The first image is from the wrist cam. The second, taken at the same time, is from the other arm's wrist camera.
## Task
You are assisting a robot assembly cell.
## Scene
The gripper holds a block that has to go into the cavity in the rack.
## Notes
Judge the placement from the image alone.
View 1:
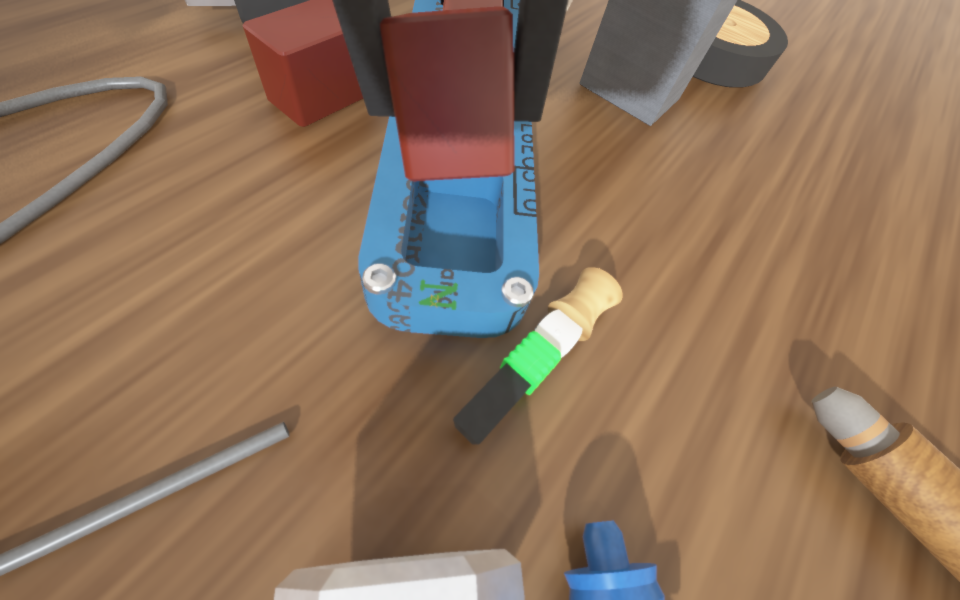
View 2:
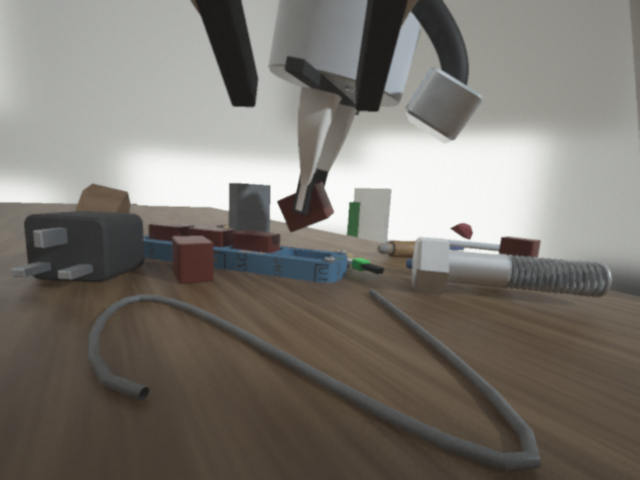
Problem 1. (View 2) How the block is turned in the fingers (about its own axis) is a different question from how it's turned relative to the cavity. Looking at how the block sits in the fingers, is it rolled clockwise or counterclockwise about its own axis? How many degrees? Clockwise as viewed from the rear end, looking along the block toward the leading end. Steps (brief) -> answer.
Across its leading end, its midline runs from (295, 229) to (331, 215)
Square in the fingers, that would run from (295, 229) to (331, 215)
So it's rolled about 0°
Answer: 0°

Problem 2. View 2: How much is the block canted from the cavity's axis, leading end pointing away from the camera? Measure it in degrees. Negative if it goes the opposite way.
3

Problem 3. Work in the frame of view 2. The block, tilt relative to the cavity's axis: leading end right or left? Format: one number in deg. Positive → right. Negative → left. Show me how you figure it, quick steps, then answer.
Leading end at (313, 222)
10 mm back along its center line: (307, 209)
If it were straight, that would be at (313, 207)
The difference has a component of 6.6 px left
At about 1.5 px/mm, that's 6.6 / 1.5 = 4.4 mm
Its rear end leans asin(4.4 / 10) = 26° that way, so its leading end points right
Answer: 26

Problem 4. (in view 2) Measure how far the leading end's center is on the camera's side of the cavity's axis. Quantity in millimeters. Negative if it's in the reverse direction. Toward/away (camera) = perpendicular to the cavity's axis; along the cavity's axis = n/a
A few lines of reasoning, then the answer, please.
View 2: leading end at (313, 222), cavity at (305, 253)
View 1: leading end at (463, 153), cavity at (456, 212)
Let g be the gap along the axis, d the offset away from view 2's camera, and s the offset to the right in view 2
s ≈ 4.2 mm
In view 2 it looks 21.2 mm out along the axis: 0.98 g + 0.18 d = 21.2
In view 1 it looks 0.0 mm across the axis (right is positive): 0.93 d + 0.37 s = 0.0
Solving: g = 21.9 mm, d = -1.7 mm
Answer: 1.7
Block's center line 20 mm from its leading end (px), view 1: (453, 33)
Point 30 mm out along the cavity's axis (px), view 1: (469, 102)
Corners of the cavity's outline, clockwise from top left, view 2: (275, 253), (289, 248), (334, 253), (323, 259)
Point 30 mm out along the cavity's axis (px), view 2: (307, 210)
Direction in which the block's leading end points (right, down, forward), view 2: [0.39, 0.90, 0.21]
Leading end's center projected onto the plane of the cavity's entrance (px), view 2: (311, 254)
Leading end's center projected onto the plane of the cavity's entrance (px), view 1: (454, 226)
